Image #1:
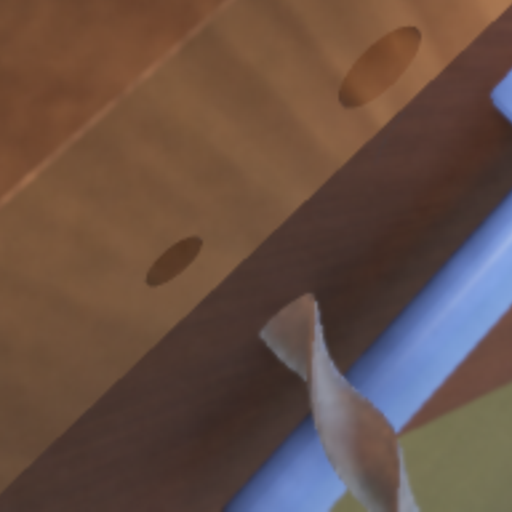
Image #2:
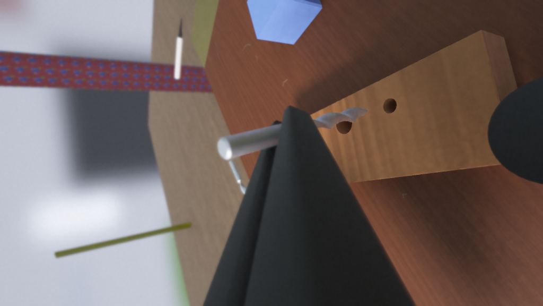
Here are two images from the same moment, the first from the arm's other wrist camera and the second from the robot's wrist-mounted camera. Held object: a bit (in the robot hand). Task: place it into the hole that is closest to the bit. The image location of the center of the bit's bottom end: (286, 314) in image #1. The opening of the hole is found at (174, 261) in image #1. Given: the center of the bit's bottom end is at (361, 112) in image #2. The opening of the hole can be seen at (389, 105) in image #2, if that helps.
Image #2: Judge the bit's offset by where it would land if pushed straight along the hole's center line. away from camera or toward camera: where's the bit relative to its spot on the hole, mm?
away from camera, 4.0 mm

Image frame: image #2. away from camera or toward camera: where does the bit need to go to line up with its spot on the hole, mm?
toward camera, 4.0 mm

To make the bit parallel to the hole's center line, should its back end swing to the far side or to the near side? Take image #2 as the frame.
Far side
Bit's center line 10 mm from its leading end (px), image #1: (343, 413)
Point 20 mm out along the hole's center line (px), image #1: (312, 440)
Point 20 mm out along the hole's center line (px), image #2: (354, 105)
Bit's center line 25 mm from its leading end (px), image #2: (319, 123)
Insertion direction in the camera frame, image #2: [0.85, -0.10, 0.52]
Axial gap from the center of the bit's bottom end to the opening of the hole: 11.3 mm
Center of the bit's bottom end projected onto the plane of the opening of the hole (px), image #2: (380, 112)
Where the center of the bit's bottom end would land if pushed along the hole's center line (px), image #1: (210, 219)

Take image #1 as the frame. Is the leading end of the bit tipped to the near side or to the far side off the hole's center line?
Far side
